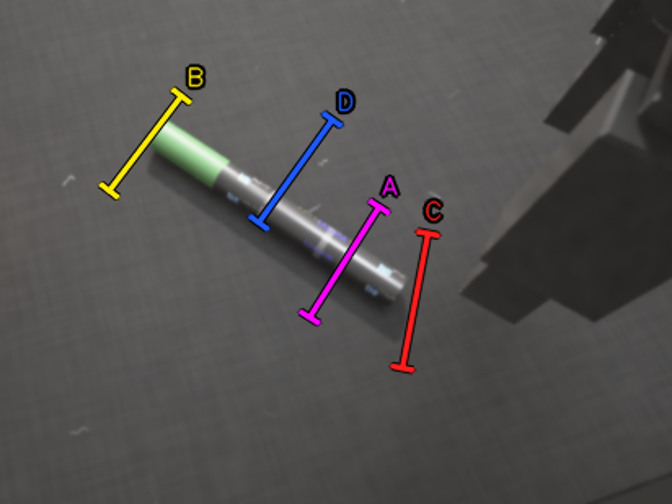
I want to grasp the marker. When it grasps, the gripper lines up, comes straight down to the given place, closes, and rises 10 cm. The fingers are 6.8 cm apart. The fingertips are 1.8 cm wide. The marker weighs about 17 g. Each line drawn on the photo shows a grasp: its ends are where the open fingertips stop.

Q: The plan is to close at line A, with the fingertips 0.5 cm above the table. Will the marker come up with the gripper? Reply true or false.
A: true
